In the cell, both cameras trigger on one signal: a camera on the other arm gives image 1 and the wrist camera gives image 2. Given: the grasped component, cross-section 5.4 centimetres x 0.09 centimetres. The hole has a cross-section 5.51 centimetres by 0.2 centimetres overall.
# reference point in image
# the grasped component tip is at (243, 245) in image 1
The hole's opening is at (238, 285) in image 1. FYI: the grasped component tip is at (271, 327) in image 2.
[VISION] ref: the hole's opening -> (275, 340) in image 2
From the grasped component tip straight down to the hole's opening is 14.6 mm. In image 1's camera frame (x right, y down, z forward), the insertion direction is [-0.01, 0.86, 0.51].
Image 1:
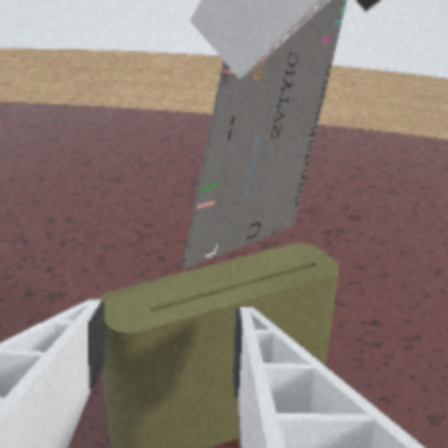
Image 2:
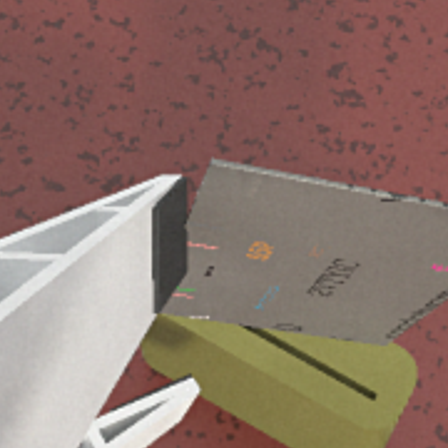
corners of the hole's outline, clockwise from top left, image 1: (150, 307), (312, 262), (316, 265), (153, 311)
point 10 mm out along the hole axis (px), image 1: (239, 255)
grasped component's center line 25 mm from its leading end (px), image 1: (263, 159)
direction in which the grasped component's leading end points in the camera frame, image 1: [-0.19, 0.89, 0.41]
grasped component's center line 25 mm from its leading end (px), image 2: (296, 298)
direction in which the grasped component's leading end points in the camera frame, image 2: [-0.33, 0.41, 0.85]
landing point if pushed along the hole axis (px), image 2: (269, 348)
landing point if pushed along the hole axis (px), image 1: (241, 289)
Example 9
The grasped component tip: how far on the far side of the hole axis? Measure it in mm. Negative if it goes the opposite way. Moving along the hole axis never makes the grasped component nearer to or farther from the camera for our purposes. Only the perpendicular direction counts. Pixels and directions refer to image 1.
-2.0
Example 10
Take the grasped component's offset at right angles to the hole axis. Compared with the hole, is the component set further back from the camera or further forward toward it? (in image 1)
Further forward
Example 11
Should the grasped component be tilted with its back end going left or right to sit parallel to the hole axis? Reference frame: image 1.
left
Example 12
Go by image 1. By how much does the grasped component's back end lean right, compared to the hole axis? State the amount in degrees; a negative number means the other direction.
9.8
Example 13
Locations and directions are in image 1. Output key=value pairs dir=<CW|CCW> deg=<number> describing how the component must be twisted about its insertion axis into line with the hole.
dir=CW deg=25.0
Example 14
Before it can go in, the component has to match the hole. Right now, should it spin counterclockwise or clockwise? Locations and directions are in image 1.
clockwise
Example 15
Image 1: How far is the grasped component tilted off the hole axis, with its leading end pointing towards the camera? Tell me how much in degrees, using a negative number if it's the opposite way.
6.8
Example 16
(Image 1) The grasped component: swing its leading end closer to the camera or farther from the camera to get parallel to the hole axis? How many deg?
6.8° farther
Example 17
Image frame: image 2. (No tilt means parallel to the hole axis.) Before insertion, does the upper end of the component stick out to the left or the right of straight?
right
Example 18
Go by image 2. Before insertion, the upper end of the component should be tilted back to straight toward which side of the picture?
Left
